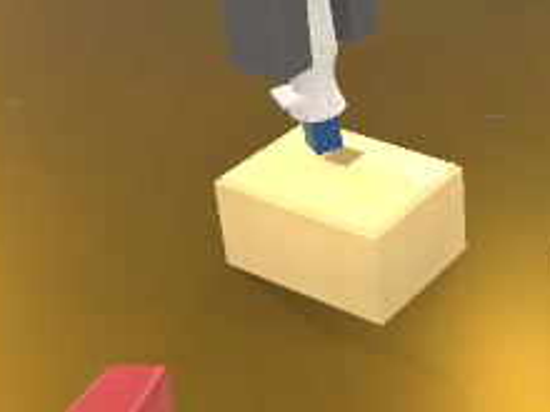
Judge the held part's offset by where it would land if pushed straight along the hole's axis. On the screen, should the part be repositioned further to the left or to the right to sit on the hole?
It should be repositioned further to the right.
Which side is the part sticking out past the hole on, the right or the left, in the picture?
left
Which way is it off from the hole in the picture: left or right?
Left
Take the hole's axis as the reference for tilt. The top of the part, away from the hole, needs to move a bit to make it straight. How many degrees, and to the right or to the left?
4° to the right
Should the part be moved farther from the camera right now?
No
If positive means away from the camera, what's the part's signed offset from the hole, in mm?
+3 mm
